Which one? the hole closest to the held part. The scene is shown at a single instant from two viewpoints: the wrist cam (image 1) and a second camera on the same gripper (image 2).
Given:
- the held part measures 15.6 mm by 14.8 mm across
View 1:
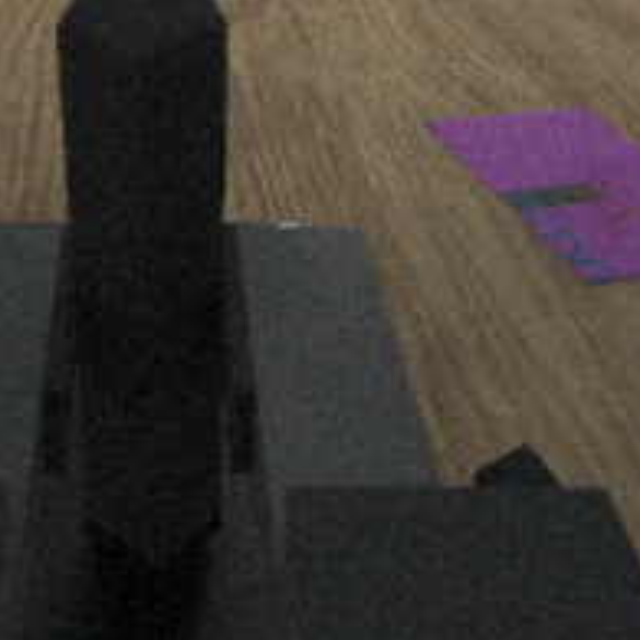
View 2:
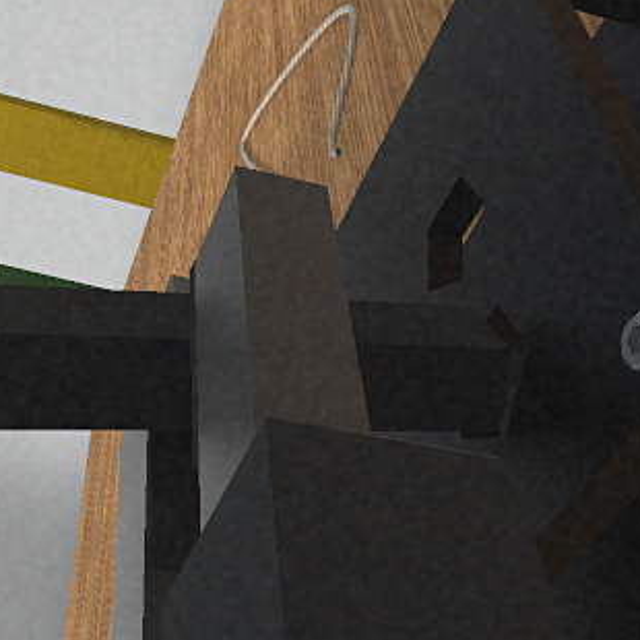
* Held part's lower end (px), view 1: (154, 497)
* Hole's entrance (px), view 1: (152, 509)
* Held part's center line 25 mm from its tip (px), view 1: (150, 350)
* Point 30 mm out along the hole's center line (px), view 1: (154, 288)
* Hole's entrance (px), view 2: (488, 377)
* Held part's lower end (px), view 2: (474, 374)
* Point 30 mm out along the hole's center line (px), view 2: (250, 320)
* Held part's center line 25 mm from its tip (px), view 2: (281, 370)
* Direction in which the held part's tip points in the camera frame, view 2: [0.95, 0.06, 0.30]
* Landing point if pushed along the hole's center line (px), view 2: (489, 377)
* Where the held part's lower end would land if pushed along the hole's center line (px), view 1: (154, 511)
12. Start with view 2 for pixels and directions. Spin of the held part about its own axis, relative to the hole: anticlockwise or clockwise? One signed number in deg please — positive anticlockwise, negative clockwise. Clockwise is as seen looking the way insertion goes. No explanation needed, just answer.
-1
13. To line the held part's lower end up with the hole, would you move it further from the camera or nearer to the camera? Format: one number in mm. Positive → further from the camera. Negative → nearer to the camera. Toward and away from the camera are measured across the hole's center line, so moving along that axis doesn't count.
0
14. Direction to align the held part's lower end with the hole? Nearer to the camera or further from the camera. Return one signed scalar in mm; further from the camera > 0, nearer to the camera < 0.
0
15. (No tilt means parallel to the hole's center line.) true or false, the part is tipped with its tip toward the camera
false
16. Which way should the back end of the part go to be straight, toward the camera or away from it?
Away from the camera, by 9°.
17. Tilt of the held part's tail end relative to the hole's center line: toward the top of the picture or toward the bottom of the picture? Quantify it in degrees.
10 degrees down
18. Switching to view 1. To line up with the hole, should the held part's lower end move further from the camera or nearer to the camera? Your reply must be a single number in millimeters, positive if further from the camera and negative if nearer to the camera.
0
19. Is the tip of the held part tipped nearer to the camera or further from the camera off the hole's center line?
Further
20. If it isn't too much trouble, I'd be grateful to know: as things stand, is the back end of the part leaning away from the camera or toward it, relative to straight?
Toward
